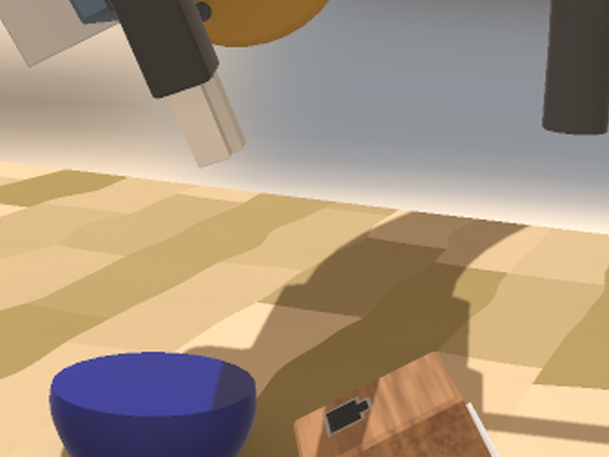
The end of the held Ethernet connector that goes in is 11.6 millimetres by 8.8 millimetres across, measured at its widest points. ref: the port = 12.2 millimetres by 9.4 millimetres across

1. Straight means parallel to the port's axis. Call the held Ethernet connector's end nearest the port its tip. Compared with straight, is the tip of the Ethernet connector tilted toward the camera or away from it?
The tip is tilted 3° away from the camera.
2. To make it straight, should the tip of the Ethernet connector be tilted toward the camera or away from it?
The tip should be tilted 3° toward the camera.
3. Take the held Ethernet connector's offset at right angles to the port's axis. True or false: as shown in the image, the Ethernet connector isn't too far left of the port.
True
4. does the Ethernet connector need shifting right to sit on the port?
no
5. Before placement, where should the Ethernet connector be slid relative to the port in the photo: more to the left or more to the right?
It should be slid more to the left.
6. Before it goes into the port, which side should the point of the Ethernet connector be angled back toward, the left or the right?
It should be angled back toward the right.
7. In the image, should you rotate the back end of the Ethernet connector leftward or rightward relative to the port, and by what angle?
Leftward, 5°
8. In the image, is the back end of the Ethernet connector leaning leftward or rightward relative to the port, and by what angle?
Rightward, 5°
